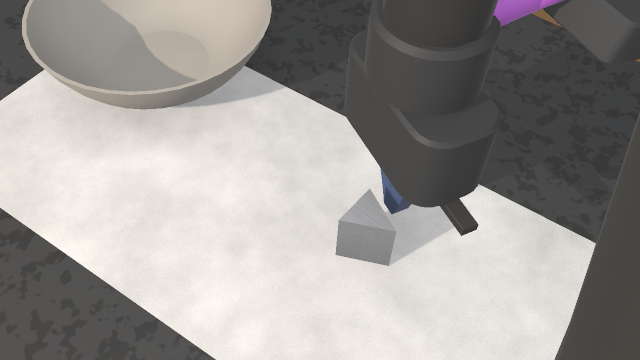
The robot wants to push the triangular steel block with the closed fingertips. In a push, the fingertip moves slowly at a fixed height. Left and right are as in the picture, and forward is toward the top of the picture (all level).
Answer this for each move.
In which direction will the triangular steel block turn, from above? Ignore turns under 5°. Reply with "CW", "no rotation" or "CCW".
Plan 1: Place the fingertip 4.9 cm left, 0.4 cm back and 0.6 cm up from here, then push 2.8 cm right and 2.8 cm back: CCW
